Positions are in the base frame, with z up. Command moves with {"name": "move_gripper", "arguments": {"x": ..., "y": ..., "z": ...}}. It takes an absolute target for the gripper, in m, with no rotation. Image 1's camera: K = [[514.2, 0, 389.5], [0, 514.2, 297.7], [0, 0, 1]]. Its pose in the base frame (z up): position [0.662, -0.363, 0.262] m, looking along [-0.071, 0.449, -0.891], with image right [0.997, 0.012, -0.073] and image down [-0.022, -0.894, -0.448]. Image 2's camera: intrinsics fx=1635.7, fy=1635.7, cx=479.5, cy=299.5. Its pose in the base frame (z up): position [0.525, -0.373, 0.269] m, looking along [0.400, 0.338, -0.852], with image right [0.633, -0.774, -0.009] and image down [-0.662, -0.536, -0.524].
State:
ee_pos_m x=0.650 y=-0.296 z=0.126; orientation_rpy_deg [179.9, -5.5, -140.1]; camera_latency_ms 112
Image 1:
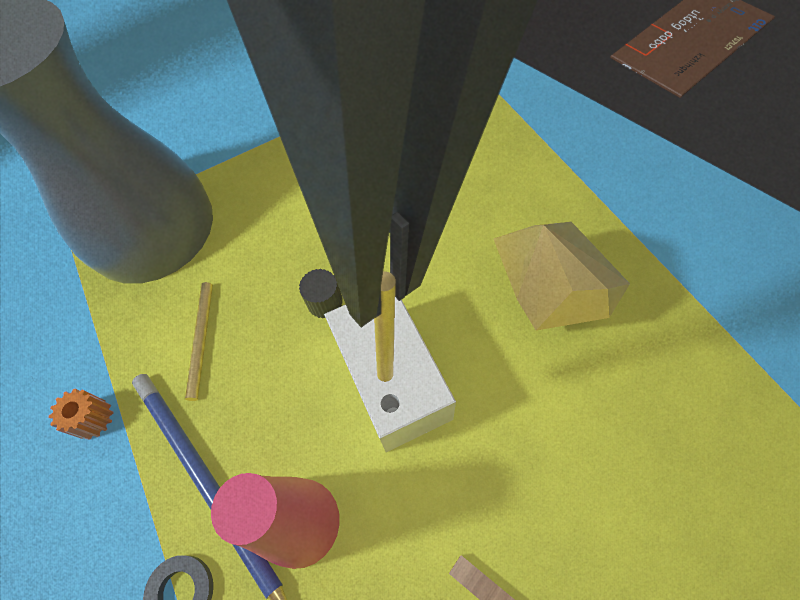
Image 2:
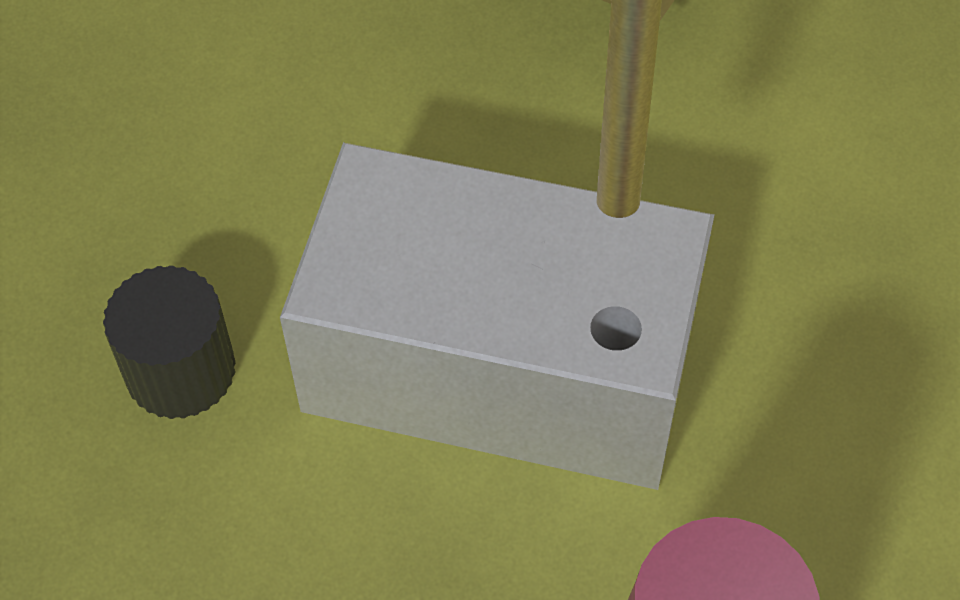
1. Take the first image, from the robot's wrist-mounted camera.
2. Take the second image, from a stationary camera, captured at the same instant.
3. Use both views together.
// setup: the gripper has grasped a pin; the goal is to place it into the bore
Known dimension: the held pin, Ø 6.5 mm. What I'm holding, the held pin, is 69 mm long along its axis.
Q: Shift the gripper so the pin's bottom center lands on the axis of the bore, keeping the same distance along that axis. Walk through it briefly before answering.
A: Now at x=0.650 y=-0.296 z=0.126
Move by x=-0.001 y=-0.003 z=0.000
x: 0.650 - 0.001 = 0.649
y: -0.296 - 0.003 = -0.299
z: 0.126 + 0.000 = 0.126
=> {"name": "move_gripper", "arguments": {"x": 0.649, "y": -0.299, "z": 0.126}}
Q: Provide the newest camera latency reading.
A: 112 ms
